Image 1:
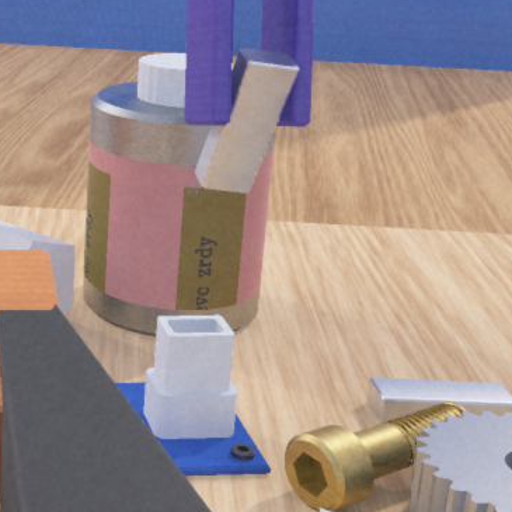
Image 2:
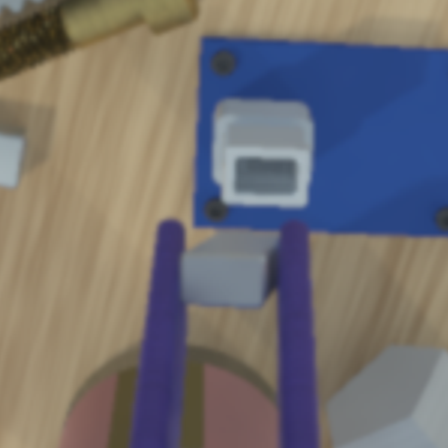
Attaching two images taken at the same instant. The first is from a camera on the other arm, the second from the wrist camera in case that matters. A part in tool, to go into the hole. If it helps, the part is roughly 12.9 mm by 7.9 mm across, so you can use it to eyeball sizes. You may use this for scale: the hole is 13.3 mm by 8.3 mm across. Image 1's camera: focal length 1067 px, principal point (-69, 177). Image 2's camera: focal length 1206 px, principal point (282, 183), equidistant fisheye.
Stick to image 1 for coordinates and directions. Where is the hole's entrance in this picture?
(195, 325)
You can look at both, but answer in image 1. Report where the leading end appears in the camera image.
(221, 183)
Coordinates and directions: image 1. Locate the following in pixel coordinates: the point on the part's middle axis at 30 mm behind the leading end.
(261, 78)
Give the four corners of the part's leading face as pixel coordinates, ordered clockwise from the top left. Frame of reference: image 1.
(195, 173), (239, 178), (247, 193), (202, 188)
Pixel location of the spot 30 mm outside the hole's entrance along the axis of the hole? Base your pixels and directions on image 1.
(203, 217)
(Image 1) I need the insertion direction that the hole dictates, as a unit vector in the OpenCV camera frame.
[0.00, 0.96, 0.29]
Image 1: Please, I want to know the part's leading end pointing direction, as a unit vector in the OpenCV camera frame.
[-0.17, 0.83, 0.53]
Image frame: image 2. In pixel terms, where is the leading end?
(251, 254)
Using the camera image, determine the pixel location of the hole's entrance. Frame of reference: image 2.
(266, 176)
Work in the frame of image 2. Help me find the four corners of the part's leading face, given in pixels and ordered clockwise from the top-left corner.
(218, 233), (285, 235), (284, 274), (217, 272)
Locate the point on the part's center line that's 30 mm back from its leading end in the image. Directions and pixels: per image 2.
(227, 275)
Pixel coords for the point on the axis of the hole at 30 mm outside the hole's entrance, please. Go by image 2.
(272, 231)
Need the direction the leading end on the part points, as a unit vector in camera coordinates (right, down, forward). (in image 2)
[0.09, -0.05, 0.99]
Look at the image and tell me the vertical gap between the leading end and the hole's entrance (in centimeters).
3.86 cm
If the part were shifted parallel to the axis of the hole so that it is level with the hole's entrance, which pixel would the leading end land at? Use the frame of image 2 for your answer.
(245, 180)
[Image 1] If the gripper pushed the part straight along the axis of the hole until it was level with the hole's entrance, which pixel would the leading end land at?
(209, 323)
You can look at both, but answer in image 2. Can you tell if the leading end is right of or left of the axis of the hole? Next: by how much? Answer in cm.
Left, 0.43 cm
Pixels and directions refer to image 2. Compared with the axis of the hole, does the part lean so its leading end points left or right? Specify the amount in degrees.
Right, 6.9°
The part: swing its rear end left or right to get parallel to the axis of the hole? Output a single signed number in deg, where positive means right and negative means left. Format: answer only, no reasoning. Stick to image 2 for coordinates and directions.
+6.9
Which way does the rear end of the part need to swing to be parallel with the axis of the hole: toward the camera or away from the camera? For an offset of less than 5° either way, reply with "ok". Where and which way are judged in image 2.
Away
